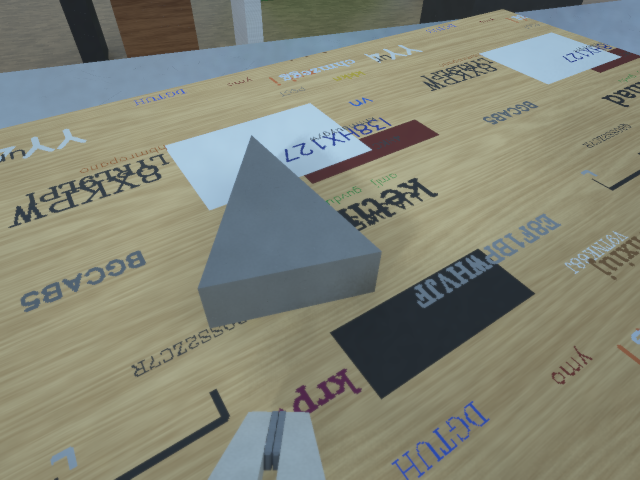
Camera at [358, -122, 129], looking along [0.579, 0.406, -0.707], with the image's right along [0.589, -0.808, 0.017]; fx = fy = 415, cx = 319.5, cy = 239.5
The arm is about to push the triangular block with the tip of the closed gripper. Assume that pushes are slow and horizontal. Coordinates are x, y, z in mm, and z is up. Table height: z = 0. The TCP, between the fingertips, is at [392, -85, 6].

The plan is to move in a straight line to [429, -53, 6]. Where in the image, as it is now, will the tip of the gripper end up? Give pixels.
[278, 285]

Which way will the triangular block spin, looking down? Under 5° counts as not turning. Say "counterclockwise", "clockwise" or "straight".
straight
